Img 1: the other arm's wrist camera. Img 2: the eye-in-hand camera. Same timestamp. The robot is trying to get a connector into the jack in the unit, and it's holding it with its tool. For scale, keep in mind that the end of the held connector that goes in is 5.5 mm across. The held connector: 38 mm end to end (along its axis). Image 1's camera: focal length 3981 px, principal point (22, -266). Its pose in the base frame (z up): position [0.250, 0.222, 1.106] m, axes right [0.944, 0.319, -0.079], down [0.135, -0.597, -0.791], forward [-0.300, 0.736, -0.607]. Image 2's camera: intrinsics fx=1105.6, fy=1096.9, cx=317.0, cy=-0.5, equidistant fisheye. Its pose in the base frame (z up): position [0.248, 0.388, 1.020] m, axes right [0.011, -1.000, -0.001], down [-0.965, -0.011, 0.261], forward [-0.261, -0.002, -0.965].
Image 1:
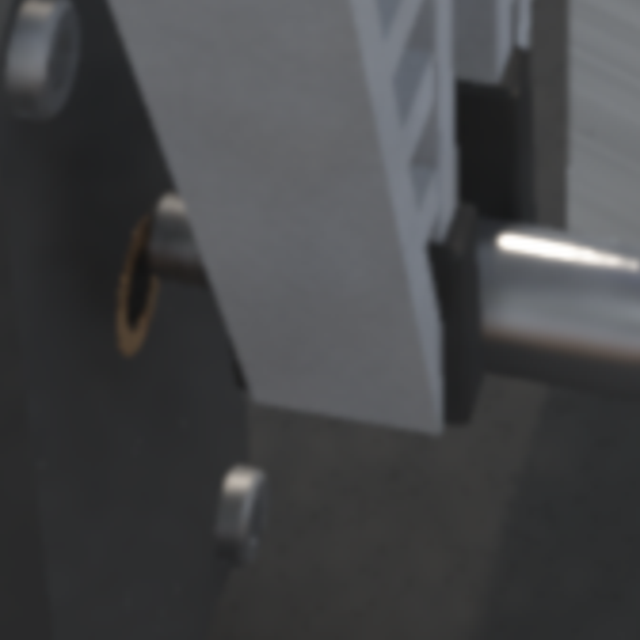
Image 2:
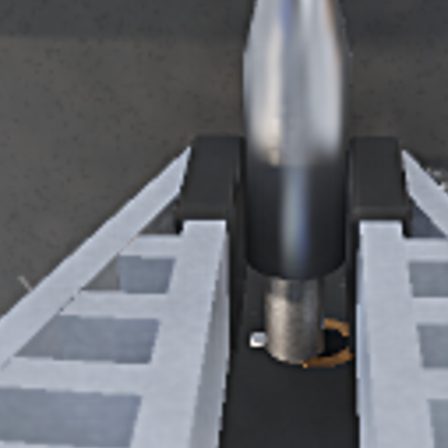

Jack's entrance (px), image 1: (139, 285)
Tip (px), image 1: (150, 234)
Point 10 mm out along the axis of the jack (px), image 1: (293, 313)
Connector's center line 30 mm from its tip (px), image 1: (624, 320)
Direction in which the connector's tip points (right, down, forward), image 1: [-0.94, -0.14, 0.30]
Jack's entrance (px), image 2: (318, 342)
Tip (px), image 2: (294, 353)
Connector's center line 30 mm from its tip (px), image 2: (297, 64)
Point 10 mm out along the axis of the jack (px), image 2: (319, 255)
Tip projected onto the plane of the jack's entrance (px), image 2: (294, 354)
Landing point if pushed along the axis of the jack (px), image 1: (148, 233)

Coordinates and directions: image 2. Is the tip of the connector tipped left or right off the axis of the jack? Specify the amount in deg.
0°

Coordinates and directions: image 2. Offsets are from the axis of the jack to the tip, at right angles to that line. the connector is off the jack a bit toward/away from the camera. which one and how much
toward, 2 mm

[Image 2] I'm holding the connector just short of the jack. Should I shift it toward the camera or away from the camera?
I should shift it away from the camera.
